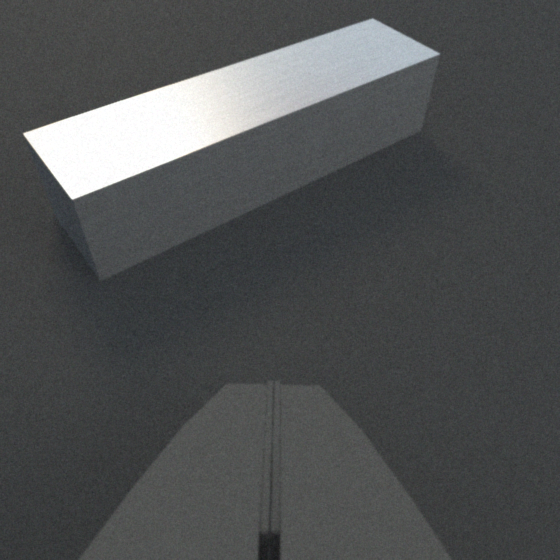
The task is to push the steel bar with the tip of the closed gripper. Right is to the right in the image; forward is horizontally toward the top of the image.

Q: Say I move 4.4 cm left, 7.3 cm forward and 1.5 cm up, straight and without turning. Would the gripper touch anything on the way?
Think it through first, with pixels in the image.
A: Path of the gripper's tip: (273, 414) to (106, 128)
Height above the table: 1.1 cm to 2.6 cm
After 5.6 cm, a finger hits the steel bar at (115, 181).
Answer: Yes

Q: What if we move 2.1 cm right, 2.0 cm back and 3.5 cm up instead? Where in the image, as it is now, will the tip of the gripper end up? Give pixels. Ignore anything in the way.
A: (445, 430)
